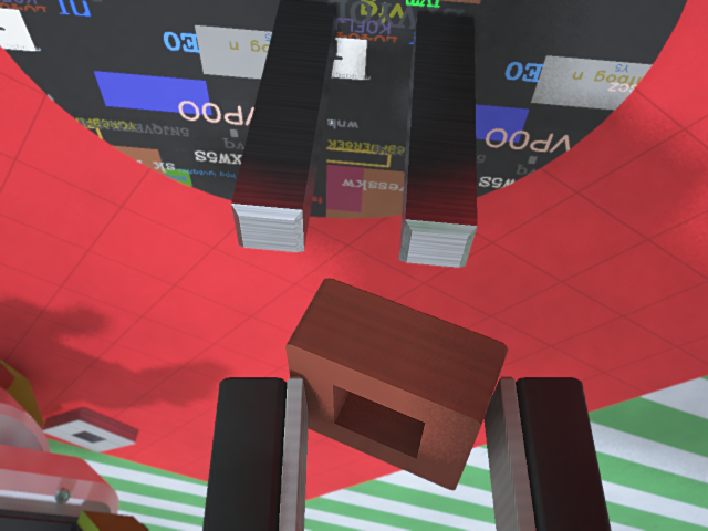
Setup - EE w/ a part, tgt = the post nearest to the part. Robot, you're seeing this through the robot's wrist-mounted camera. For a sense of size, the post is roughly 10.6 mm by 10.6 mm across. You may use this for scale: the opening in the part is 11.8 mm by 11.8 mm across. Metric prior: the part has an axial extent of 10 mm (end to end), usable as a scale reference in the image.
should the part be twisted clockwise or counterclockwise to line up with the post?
clockwise
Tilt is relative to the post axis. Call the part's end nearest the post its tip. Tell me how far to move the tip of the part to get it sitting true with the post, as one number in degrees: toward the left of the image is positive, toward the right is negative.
18.8°
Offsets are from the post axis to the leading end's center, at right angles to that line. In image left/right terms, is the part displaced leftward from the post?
Yes
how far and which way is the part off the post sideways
3.6 mm left
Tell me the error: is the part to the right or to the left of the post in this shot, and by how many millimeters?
To the left, 3.6 millimeters
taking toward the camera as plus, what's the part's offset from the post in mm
+3.7 mm
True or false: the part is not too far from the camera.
True
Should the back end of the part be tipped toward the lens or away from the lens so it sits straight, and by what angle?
Away from the lens, 3.1°
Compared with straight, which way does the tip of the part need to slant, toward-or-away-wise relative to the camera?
Toward the camera
